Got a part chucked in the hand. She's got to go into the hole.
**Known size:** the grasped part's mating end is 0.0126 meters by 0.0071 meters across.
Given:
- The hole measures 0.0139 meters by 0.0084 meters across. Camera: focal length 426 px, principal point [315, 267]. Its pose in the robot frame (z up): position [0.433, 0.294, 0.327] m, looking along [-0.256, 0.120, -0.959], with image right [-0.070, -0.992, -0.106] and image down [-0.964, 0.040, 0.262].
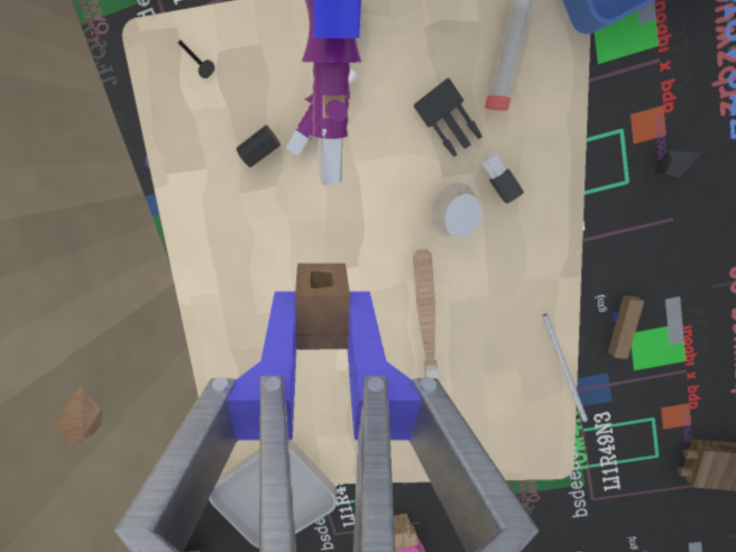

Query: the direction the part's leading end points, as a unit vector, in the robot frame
[-0.97, 0.09, -0.21]
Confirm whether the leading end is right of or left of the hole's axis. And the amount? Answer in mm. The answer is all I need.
2.4 mm right
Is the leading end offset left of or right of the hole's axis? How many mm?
2.4 mm right
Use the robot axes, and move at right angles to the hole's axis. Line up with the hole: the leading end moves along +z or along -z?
+z
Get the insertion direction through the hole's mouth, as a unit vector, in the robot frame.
[-0.97, 0.09, -0.21]
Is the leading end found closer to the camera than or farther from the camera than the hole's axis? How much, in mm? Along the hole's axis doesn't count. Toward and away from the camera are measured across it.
9.5 mm farther
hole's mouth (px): [322, 278]
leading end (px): [329, 179]
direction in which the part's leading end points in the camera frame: [0.00, 0.89, 0.46]
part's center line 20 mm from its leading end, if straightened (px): [330, 120]
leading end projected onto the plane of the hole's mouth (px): [328, 266]
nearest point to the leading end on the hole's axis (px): [322, 187]
